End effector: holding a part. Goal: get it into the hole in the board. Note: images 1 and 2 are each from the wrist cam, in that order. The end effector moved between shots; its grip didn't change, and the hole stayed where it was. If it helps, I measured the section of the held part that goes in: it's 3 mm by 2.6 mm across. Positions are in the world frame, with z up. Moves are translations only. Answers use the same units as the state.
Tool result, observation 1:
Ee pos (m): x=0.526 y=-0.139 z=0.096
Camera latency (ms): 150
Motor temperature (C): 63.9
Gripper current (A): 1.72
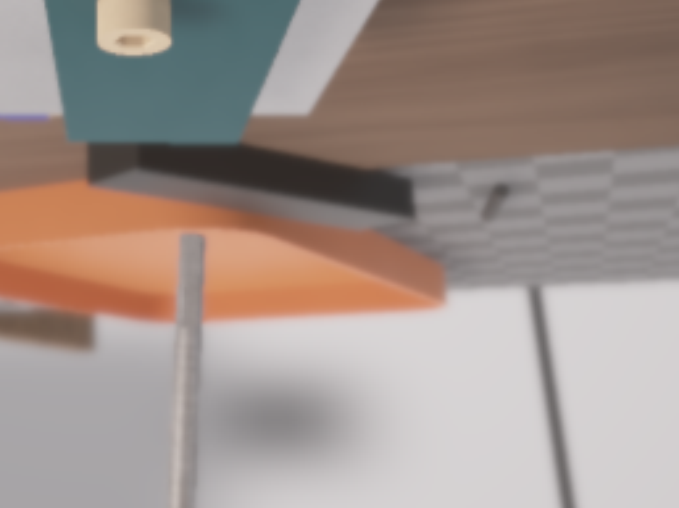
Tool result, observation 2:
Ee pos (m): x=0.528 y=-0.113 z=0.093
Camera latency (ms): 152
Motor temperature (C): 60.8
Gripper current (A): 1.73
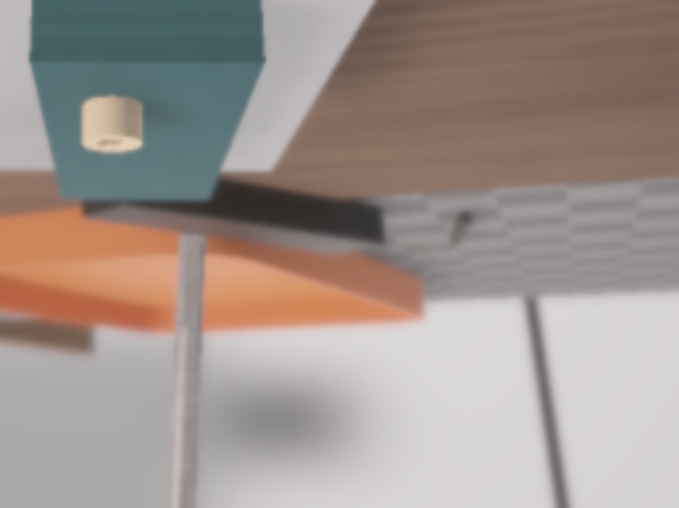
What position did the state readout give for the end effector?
x=0.528 y=-0.113 z=0.093
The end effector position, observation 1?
x=0.526 y=-0.139 z=0.096
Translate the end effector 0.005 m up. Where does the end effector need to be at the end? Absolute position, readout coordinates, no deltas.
x=0.528 y=-0.113 z=0.098
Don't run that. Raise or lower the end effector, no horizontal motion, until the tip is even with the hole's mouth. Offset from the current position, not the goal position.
x=0.000 y=0.000 z=-0.011
